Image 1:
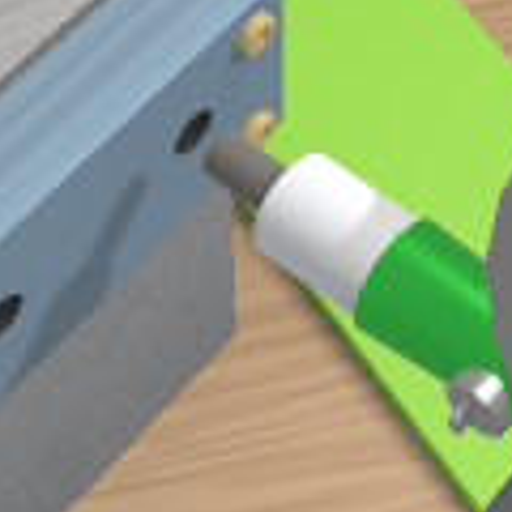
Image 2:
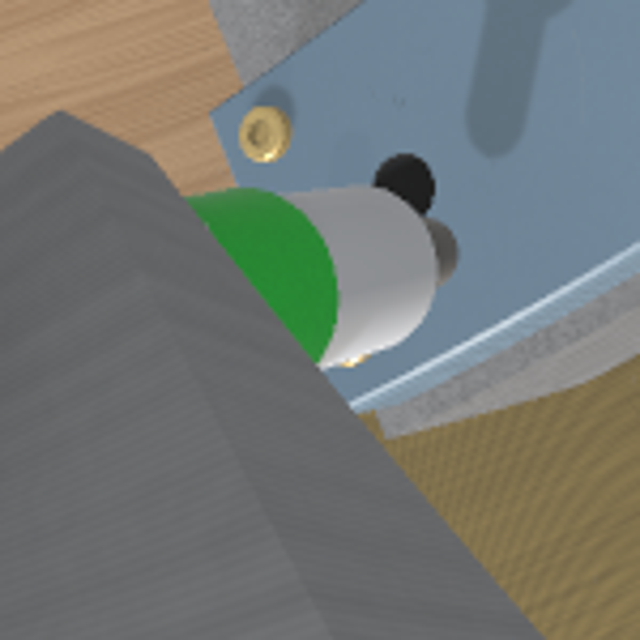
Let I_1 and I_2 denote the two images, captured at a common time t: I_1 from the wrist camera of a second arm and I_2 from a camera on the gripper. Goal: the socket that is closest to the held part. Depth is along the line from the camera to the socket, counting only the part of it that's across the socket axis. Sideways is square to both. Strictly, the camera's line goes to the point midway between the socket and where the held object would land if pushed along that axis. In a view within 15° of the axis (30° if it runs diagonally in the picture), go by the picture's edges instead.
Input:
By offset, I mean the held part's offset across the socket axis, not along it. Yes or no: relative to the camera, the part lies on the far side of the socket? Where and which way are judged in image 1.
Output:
No
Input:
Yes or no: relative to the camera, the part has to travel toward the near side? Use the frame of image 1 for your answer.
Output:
No
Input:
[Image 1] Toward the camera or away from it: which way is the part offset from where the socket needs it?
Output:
Toward
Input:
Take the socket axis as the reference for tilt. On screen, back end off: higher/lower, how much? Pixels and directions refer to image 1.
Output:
Higher, 1.6°
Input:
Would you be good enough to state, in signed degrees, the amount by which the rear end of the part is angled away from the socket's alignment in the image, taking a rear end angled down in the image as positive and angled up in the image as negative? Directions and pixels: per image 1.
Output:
-1.6°
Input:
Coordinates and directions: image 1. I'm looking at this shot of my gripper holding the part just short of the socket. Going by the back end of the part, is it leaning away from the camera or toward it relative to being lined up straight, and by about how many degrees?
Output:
Toward the camera, 5.5°
